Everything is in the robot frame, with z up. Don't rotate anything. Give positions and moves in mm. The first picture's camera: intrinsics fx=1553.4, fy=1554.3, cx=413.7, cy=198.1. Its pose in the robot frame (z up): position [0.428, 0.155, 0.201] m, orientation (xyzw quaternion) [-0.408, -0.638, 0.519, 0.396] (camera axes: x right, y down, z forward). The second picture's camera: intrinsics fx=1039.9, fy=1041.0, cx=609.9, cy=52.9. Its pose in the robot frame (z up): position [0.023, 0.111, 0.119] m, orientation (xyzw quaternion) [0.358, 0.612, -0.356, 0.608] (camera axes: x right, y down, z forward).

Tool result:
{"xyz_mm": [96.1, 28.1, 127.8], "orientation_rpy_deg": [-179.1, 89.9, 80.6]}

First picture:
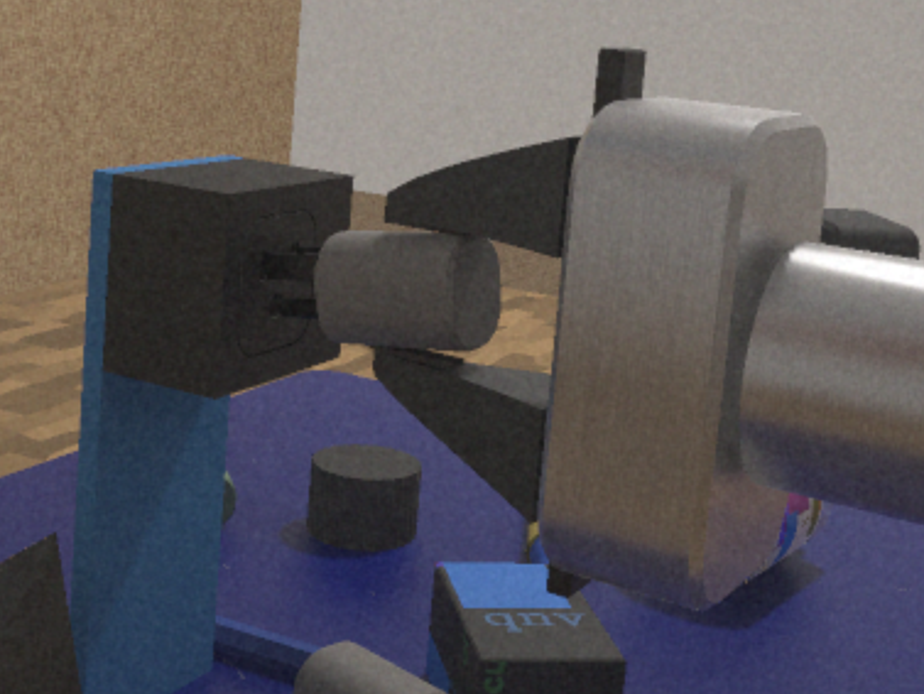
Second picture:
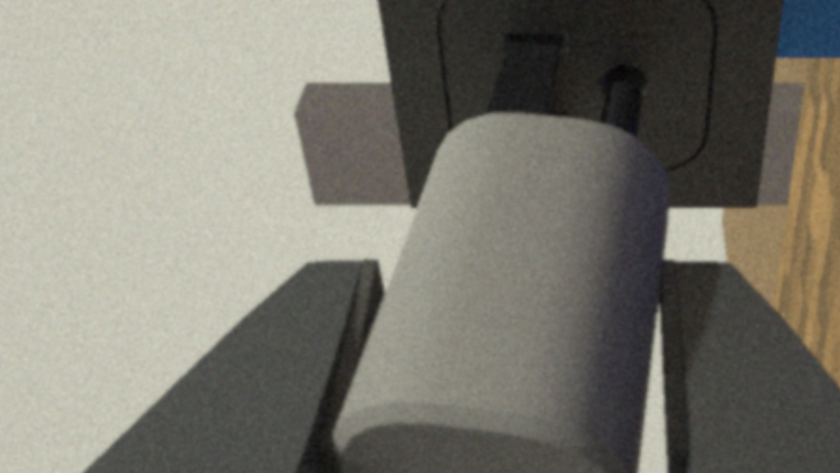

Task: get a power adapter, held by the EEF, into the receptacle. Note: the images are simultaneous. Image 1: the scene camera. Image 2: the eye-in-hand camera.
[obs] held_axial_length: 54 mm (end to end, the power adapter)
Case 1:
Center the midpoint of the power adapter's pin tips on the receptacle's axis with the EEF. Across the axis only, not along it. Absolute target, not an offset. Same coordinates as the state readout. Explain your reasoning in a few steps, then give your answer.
Now at [96.1, 28.1, 127.8]
Move by [0.2, 0.0, 0.0]
x: 96.1 + 0.2 = 96.3
y: 28.1 + 0.0 = 28.1
z: 127.8 + 0.0 = 127.8
Final answer: [96.3, 28.1, 127.8]
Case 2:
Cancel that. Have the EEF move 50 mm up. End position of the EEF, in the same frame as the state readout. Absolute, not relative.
[96.1, 28.1, 177.8]
